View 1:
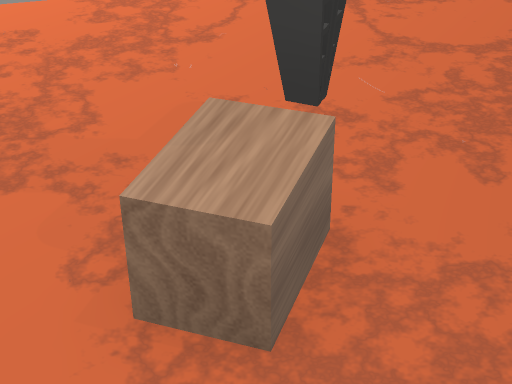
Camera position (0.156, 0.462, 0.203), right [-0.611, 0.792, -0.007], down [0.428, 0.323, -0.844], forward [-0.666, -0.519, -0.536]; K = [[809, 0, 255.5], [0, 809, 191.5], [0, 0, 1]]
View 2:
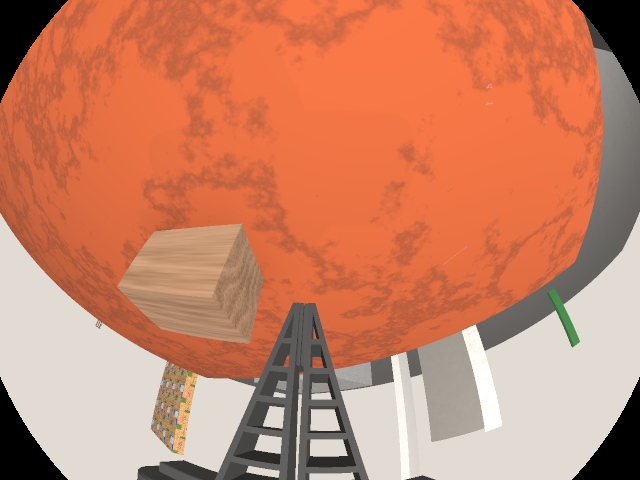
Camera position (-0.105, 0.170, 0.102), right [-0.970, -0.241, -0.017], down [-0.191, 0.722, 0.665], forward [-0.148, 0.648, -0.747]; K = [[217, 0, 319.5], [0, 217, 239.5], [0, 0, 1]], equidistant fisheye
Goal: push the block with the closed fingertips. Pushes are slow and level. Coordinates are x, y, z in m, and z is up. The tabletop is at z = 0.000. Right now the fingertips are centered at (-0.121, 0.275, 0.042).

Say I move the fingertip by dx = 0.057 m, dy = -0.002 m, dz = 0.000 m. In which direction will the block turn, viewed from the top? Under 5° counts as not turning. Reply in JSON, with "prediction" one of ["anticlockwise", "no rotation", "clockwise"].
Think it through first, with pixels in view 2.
The push goes from (305, 310) to (206, 288).
In view 2, it goes mostly left.
The center of mass is at (193, 284). Projected to the push's height, it's at (185, 300).
The push's line passes above the center of mass.
Pushing left, above the center of mass, turns it counterclockwise.
Answer: {"prediction": "anticlockwise"}
